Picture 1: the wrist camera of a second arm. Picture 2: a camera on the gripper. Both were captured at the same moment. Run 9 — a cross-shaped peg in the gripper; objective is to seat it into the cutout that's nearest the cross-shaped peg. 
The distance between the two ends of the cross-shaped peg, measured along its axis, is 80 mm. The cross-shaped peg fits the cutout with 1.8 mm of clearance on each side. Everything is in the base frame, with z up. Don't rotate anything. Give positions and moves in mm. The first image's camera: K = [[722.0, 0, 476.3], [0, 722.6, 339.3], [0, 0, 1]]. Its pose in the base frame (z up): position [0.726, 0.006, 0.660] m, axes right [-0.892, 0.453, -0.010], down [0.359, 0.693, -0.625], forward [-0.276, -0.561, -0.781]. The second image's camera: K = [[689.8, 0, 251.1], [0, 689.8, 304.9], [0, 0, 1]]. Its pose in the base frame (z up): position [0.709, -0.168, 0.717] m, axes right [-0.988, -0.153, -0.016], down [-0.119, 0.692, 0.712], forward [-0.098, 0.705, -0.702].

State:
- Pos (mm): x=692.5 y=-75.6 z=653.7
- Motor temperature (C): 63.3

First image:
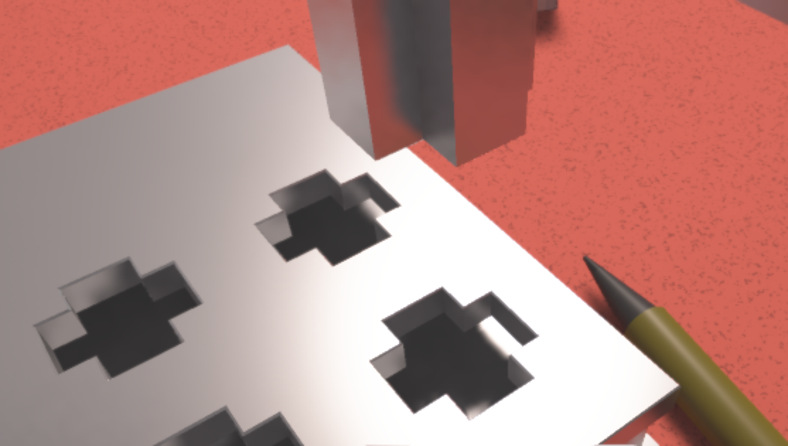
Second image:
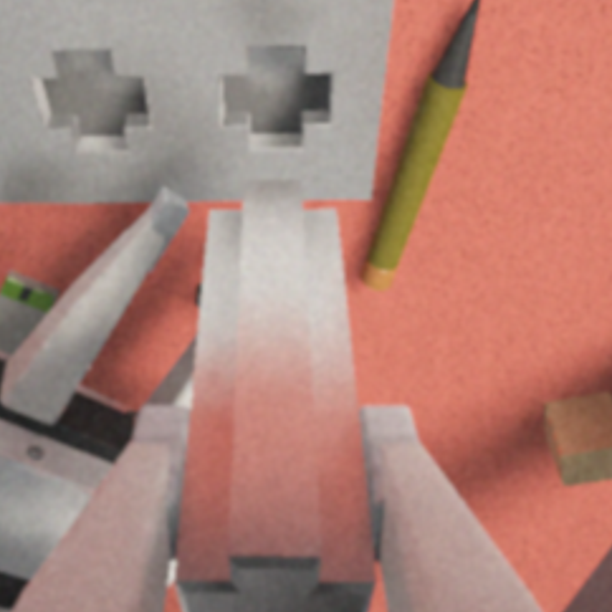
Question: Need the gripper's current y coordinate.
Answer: -75.6
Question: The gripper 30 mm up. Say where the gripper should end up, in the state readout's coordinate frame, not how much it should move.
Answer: x=692.5 y=-75.6 z=683.7
